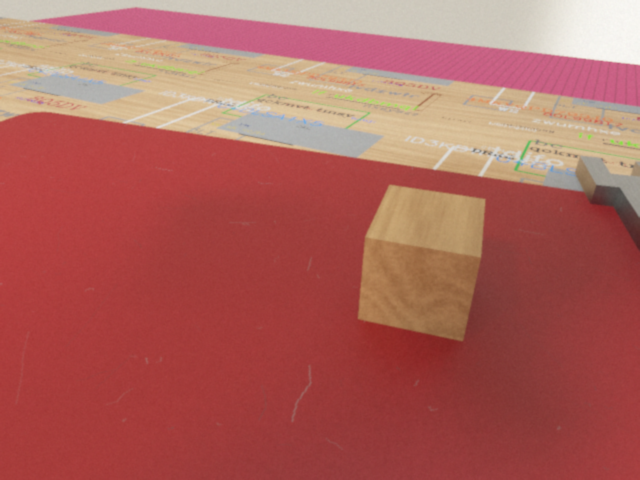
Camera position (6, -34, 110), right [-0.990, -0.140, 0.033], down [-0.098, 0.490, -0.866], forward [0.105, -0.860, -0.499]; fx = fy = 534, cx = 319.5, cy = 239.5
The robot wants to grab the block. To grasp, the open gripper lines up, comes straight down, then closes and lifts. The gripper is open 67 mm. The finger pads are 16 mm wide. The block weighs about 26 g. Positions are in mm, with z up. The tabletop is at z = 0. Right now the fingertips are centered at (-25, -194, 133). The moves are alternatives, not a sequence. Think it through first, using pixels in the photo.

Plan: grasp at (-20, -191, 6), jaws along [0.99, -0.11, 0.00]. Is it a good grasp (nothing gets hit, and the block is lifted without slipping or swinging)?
Open fingertips: (353, 270) and (551, 303)
Their height above the table: 6 mm
Way in: clear.
The fingers overlap it by 25 mm from their tips.
Width at the pads: 33 mm
Once gripped, the pads press on it head-on.
Weight: about 26 g
Center of mass: (423, 257), 1 mm horizontally from the middle of where it's gripped
The pads can hold that.
Answer: Yes

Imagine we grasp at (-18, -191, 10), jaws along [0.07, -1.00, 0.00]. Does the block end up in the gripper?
Open fingertips: (460, 339) and (433, 228)
Their height above the table: 10 mm
Way in: clear.
The fingers overlap it by 21 mm from their tips.
Width at the pads: 44 mm
Once gripped, the pads press on it about 5° from head-on.
Weight: about 26 g
Center of mass: (423, 257), 9 mm horizontally from the middle of where it's gripped
The pads can hold that.
Answer: Yes

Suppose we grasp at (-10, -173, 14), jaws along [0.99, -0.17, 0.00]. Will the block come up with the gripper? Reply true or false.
Open fingertips: (320, 271) and (535, 315)
Their height above the table: 14 mm
Way in: clear.
The fingers overlap it by 17 mm from their tips.
Width at the pads: 33 mm
Once gripped, the pads press on it head-on.
Weight: about 26 g
Center of mass: (423, 257), 18 mm horizontally from the middle of where it's gripped
The pads can hold that.
Answer: true
